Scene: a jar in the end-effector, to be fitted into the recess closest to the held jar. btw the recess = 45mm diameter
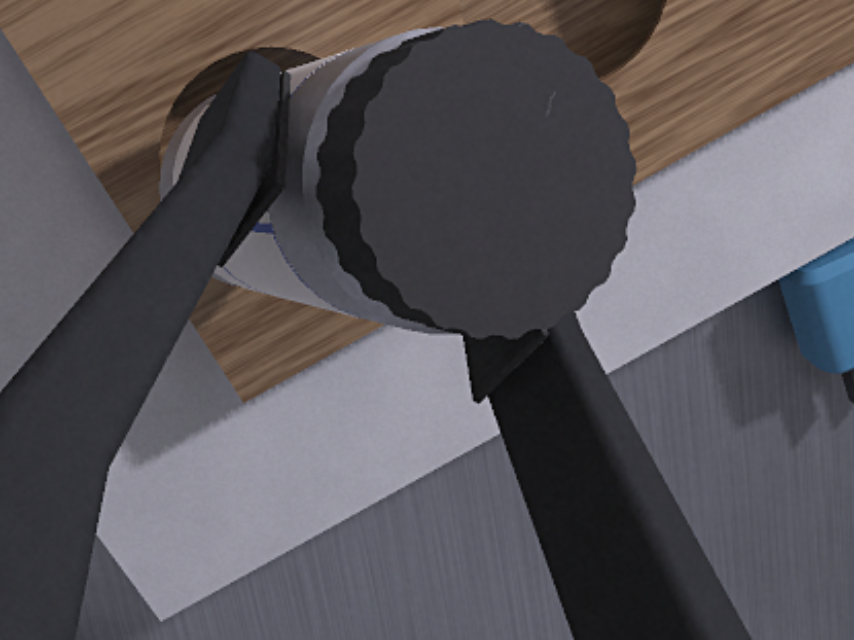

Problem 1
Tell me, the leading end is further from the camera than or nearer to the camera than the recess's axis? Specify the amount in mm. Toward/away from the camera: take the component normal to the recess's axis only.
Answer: further, 1 mm
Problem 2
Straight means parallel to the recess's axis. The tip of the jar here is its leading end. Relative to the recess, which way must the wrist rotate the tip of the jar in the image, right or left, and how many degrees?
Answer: Right, 17 degrees
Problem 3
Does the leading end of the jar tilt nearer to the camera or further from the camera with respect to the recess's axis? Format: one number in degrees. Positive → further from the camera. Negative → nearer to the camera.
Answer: 14
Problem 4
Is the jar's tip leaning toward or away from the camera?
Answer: It's leaning away from the camera.
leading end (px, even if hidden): (256, 186)
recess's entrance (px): (268, 153)
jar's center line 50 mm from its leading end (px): (350, 183)
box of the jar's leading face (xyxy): [168, 96, 340, 276]
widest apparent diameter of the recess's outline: 217 px
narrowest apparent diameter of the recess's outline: 204 px
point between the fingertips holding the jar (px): (375, 175)
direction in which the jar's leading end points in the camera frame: [-0.32, 0.04, 0.95]
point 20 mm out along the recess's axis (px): (281, 184)
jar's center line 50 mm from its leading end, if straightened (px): (290, 289)
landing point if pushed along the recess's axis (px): (249, 165)
